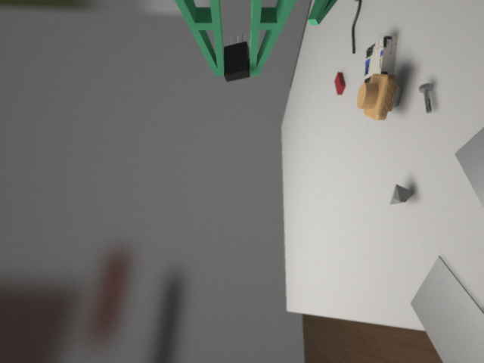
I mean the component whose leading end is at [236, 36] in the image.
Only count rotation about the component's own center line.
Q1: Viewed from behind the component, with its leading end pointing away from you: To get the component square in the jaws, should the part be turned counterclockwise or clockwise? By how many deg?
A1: Clockwise, 16°
